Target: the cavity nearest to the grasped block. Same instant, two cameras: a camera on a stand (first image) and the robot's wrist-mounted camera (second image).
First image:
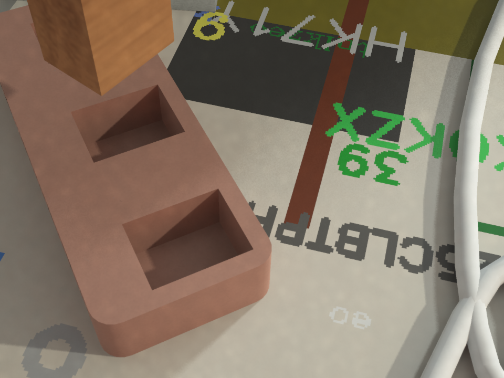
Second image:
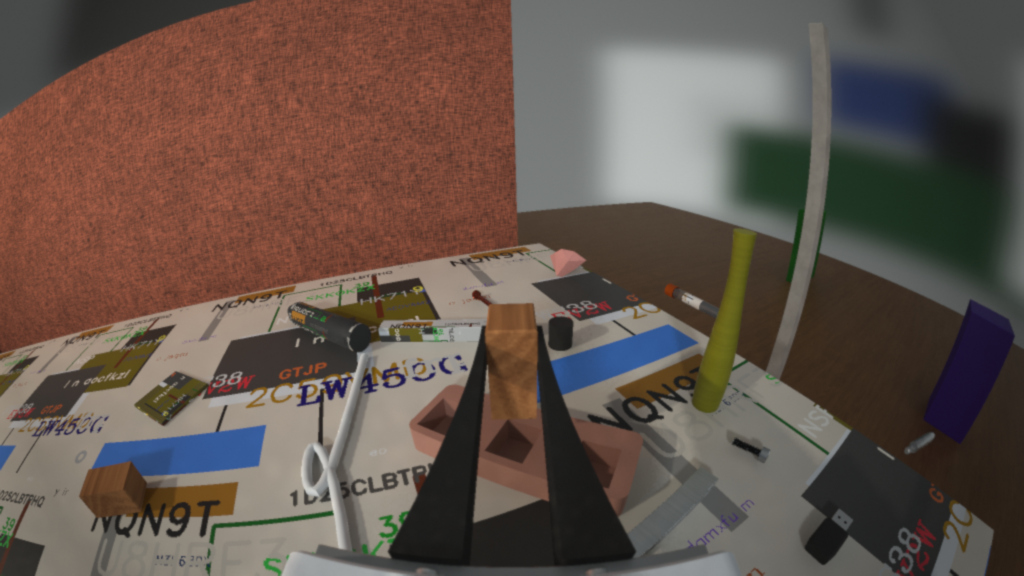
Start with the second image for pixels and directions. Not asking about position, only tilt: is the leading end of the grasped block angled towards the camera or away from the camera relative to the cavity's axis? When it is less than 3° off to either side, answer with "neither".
neither
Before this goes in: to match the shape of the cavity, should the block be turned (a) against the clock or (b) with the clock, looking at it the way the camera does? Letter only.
b
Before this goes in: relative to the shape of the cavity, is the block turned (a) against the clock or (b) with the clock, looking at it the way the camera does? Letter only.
a
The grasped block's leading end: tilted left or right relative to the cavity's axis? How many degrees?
0°
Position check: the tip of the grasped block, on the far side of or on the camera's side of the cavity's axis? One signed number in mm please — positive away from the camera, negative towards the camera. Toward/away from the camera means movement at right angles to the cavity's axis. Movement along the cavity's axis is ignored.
1.0
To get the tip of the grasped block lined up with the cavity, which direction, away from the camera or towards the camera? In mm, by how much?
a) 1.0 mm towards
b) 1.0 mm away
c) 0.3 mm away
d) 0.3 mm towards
a
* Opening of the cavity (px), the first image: x=127, y=121
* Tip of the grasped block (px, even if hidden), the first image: x=110, y=53
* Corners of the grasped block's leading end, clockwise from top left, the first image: x=50, y=62, x=118, y=15, x=169, y=44, x=102, y=95
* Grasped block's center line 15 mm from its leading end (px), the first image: x=101, y=6
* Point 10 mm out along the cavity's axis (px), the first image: x=122, y=97
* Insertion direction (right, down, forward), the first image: [-0.01, 0.62, 0.79]
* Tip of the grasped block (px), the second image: x=514, y=402
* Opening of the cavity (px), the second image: x=514, y=440
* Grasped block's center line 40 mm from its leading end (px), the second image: x=511, y=333
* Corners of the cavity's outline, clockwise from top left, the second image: x=507, y=419, x=542, y=429, x=522, y=463, x=484, y=450
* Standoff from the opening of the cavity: 26.6 mm
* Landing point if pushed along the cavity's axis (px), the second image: x=515, y=438
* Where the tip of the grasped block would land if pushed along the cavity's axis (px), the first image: x=123, y=122
